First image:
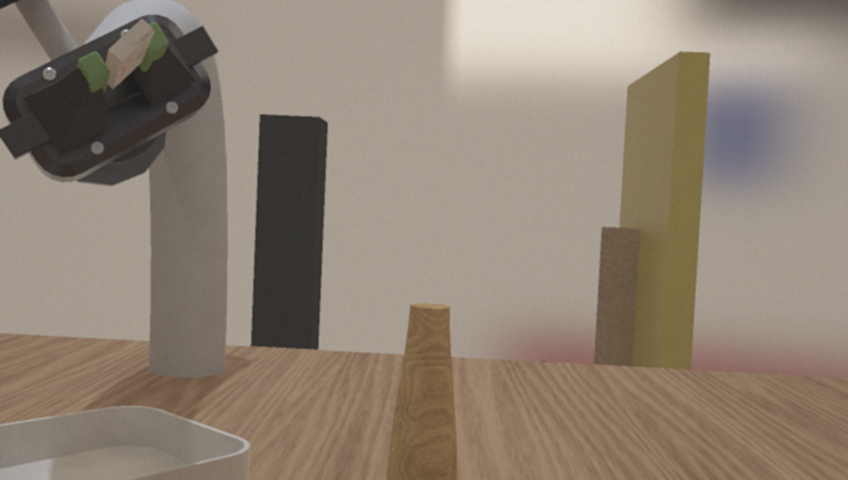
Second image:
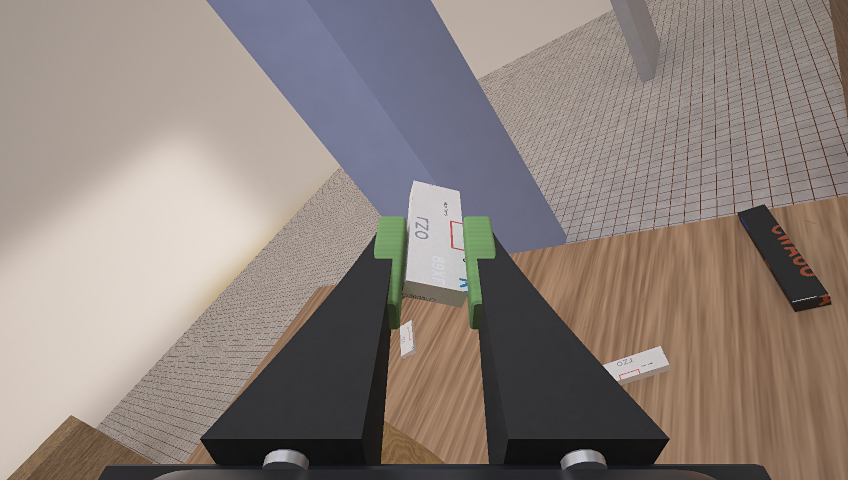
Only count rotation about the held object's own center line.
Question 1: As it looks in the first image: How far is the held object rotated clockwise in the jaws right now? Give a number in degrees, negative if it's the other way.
-15.3

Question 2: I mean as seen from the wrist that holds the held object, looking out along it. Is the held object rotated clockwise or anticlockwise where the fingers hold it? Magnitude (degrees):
15.3° clockwise

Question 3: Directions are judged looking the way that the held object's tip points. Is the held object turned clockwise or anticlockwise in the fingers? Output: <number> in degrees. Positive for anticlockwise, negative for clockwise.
-15.3
